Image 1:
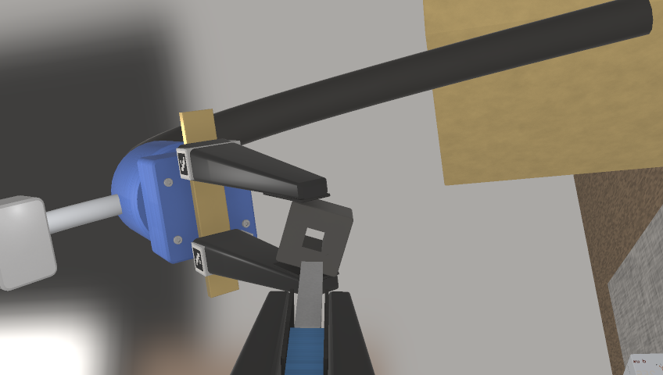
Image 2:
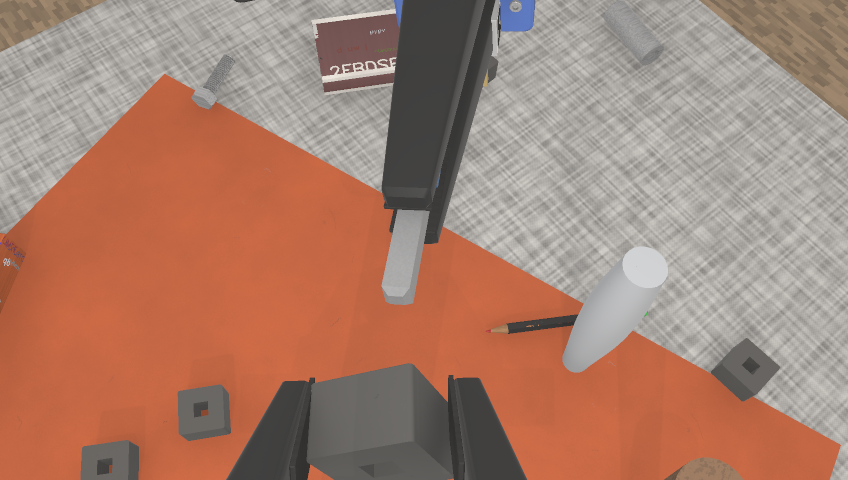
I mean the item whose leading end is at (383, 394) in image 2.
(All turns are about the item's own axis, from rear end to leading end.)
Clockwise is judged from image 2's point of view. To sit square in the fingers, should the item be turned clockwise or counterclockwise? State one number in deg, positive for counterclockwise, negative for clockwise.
-23
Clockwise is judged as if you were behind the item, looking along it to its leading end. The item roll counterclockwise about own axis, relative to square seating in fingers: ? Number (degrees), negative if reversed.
23
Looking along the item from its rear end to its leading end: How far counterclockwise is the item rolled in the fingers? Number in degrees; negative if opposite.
23
